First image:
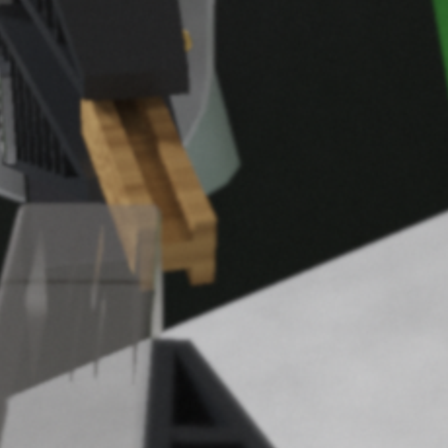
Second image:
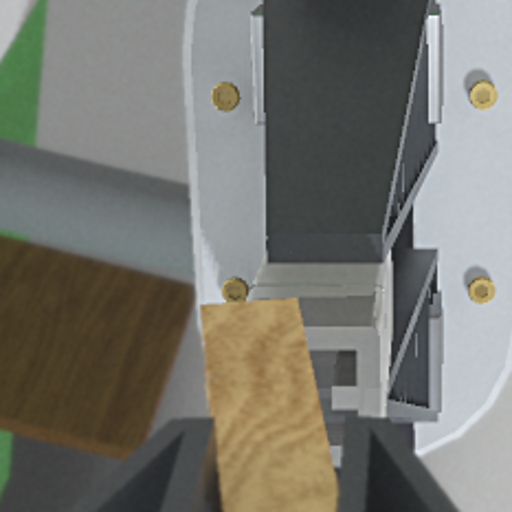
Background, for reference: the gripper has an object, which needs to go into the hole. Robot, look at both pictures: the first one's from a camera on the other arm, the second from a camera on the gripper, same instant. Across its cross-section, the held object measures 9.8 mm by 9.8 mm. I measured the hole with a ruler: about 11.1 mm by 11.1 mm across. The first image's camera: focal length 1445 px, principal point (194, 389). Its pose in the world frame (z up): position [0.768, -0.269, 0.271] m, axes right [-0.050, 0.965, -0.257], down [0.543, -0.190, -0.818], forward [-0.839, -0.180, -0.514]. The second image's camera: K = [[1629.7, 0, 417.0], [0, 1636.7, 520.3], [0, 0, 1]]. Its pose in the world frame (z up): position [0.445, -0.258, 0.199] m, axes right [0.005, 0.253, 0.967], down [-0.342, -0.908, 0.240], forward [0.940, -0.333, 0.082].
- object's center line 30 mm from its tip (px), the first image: (126, 129)
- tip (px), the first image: (177, 256)
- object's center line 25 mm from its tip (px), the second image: (273, 486)
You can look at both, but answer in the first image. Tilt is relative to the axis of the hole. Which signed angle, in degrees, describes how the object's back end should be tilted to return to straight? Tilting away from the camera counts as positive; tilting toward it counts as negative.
+9°
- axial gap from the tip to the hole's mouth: 12 mm
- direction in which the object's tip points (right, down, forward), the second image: [-0.16, -0.60, 0.79]
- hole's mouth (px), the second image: (307, 398)
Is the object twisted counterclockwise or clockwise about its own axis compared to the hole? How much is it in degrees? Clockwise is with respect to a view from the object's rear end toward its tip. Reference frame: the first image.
0°
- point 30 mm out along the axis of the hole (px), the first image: (107, 162)
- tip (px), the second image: (250, 343)
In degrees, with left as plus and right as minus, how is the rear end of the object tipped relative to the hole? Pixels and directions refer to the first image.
+16°
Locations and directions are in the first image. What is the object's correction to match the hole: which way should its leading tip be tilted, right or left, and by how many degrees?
Left, 16 degrees
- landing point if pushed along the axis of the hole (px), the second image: (262, 312)
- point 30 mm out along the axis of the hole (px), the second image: (284, 498)
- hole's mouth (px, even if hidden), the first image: (92, 267)
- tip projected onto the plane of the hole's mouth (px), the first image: (175, 302)
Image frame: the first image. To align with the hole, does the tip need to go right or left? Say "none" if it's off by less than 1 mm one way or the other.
left
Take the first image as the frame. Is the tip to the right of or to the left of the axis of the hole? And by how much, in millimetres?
right, 10 mm
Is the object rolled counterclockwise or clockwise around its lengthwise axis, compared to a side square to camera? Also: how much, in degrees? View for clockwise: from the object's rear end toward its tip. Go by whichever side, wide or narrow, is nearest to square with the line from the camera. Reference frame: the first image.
counterclockwise, 18°
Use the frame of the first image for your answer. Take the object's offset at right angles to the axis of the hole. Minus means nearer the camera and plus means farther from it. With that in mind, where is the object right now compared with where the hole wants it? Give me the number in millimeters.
+4 mm
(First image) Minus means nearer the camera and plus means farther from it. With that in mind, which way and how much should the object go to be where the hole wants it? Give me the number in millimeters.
-4 mm
